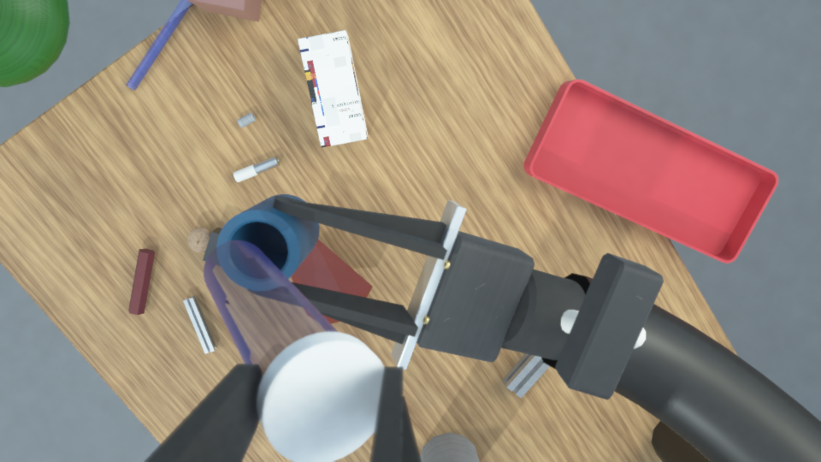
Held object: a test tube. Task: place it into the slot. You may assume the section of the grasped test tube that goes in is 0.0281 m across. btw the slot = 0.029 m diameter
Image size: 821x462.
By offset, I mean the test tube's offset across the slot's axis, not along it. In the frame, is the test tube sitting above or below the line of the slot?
Below

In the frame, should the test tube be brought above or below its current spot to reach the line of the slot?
Above

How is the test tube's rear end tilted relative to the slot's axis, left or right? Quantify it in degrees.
27 degrees right

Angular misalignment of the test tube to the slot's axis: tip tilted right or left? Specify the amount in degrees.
27 degrees left

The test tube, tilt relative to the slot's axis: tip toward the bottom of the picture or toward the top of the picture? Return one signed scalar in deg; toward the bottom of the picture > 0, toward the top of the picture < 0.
-2

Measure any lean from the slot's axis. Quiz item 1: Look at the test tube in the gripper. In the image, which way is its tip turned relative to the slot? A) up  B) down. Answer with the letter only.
A
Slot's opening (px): x=258, y=251
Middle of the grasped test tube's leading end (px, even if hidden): x=235, y=270
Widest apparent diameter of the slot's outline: 60 px
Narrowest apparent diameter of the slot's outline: 56 px
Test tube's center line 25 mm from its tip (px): x=246, y=286
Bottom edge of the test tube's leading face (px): x=237, y=296
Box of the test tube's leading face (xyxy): [206, 243, 263, 297]
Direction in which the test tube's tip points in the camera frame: [-0.45, -0.20, 0.87]
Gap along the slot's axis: 23 mm
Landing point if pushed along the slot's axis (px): x=250, y=258
